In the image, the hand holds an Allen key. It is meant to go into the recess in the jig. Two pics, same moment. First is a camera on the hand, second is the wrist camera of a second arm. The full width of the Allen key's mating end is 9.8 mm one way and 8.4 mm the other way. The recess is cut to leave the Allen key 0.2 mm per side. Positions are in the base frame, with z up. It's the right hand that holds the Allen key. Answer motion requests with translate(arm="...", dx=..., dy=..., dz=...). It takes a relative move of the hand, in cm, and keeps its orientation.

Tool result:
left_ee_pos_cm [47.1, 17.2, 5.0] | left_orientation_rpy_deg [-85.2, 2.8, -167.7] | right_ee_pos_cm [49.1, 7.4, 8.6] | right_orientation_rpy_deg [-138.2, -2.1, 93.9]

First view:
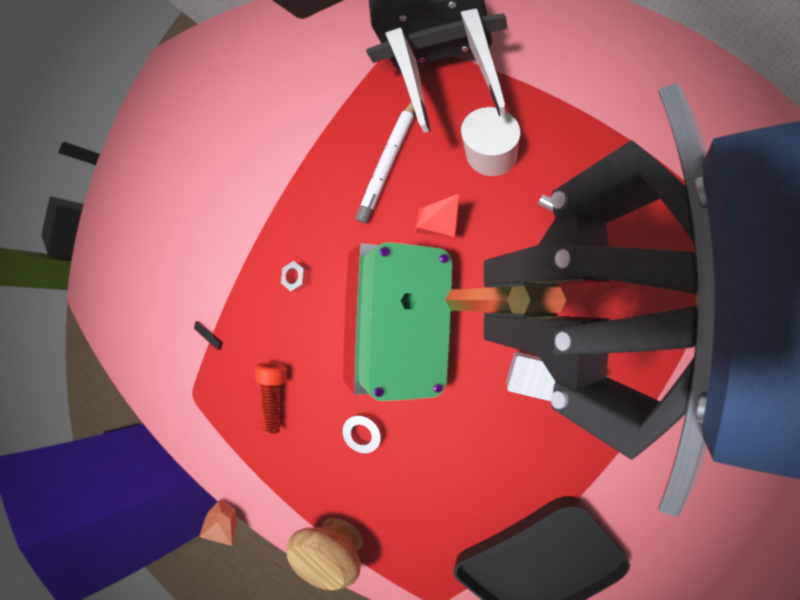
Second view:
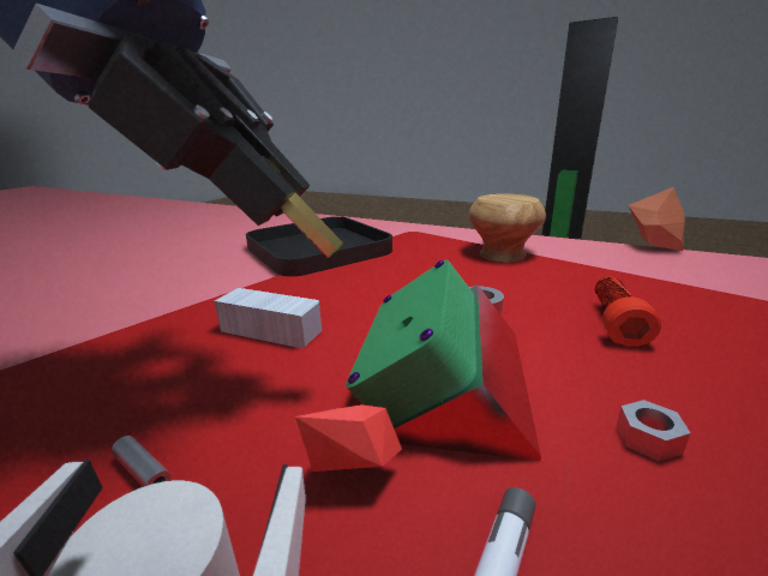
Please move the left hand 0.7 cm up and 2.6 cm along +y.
translate(arm="left", dx=0.0, dy=2.6, dz=0.7)
